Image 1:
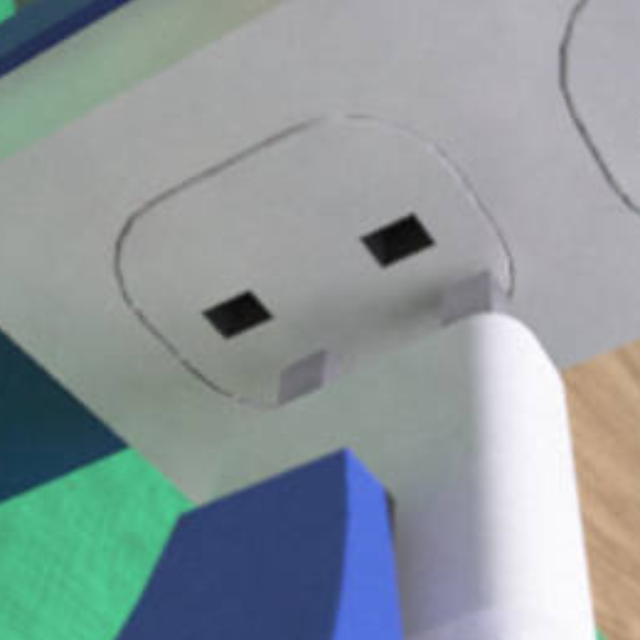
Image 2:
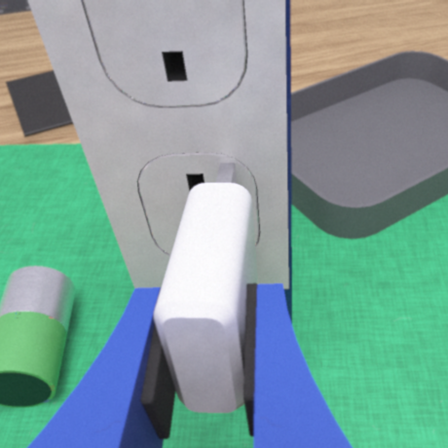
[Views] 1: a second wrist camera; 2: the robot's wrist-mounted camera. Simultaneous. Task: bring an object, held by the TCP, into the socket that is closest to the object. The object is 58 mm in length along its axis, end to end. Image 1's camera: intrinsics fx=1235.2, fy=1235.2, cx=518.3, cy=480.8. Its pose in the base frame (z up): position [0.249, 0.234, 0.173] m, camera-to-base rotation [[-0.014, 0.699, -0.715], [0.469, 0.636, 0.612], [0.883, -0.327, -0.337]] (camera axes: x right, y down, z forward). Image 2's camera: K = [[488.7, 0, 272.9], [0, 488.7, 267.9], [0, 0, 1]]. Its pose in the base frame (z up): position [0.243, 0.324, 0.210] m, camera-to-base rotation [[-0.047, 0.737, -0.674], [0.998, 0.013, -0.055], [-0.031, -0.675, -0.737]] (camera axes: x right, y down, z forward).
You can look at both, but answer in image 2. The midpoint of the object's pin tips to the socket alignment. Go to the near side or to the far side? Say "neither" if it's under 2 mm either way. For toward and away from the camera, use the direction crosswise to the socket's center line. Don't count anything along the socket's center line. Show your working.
Image 2: tip at (232, 204), socket at (201, 213)
Image 1: tip at (392, 329), socket at (315, 279)
Let g be the gap along the axis, d the offset away from image 2's camera, and s the offset to the right in image 2
s ≈ 8.7 mm
In image 2 it looks -3.9 mm out along the axis: 0.66 g + 0.75 d - 0.03 s = -3.9
In image 1 it looks 9.6 mm across the axis (right is positive): -0.86 d + 0.51 s = 9.6
Solving: g = 1.3 mm, d = -6.0 mm
So: far side
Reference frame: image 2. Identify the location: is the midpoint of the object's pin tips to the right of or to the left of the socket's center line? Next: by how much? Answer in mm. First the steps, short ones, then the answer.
Tip at (232, 204), socket at (201, 213)
Gap along the axis ≈ 1.2 mm
Pushed straight in, it lands at (232, 201)
Its miss has a component of 29.4 px right
Scale that way ≈ 3.38 px/mm
Offset = 29.4 / 3.38 = 8.7 mm
So: 8.7 mm right
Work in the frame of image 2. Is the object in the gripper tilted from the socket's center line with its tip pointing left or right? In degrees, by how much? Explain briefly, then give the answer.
Tip at (232, 204)
50 mm back along its center line: (208, 338)
If it were straight, that would be at (223, 348)
The difference has a component of 15.7 px left
At about 4.53 px/mm, that's 15.7 / 4.53 = 3.5 mm
Its back end leans asin(3.5 / 50) = 4° that way, so its tip points right
So: 4° right
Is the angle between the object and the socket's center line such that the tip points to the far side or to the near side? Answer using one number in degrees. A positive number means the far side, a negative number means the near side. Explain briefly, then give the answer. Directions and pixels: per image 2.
Tip at (232, 204)
50 mm back along its center line: (208, 338)
If it were straight, that would be at (223, 348)
The difference has a component of 7.8 px to the near side
At about 2.53 px/mm, that's 7.8 / 2.53 = 3.1 mm
Its back end leans asin(3.1 / 50) = 4° that way, so its tip points to the far side
So: 4
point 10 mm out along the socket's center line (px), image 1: (306, 337)
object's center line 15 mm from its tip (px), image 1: (389, 410)
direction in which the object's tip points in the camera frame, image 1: [-0.05, -0.68, 0.73]
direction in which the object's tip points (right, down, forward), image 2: [0.04, -0.69, 0.73]
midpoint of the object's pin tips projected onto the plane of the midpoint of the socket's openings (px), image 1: (392, 322)
